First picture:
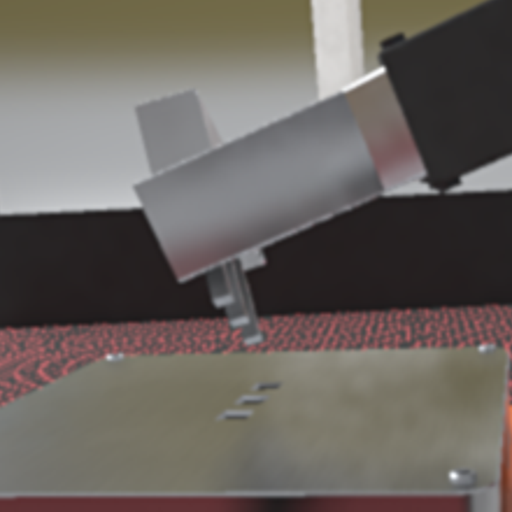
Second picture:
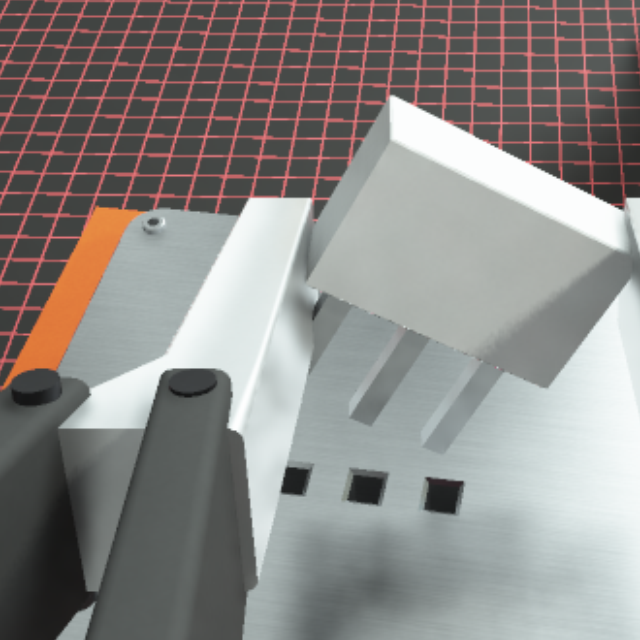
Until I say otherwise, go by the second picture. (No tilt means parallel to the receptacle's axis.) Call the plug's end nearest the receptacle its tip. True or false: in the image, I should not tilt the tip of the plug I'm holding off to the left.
True

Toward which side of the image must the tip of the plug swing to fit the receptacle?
Right

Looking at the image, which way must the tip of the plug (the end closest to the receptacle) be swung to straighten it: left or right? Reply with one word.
right

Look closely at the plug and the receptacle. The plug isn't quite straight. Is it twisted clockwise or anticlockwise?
anticlockwise

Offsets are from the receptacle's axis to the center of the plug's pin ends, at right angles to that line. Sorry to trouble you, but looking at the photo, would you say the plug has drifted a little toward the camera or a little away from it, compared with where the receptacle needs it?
away

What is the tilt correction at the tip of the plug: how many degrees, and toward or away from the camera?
10.7° away from the camera
